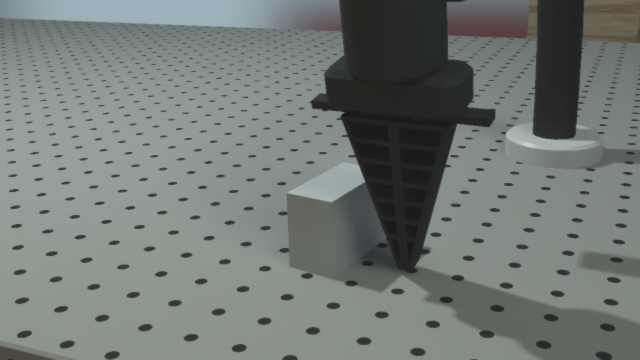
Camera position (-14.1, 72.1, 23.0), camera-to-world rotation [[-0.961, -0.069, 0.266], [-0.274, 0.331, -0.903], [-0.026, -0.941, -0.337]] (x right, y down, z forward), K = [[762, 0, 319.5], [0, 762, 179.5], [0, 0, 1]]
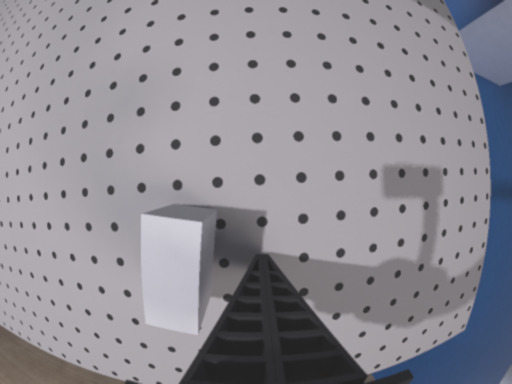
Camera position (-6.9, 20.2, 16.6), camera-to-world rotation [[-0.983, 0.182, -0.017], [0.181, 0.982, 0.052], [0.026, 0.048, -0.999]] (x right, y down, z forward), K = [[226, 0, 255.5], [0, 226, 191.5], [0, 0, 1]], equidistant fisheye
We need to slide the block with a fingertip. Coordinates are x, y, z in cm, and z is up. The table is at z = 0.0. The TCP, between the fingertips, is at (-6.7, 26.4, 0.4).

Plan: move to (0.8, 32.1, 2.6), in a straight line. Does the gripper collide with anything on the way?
Yes
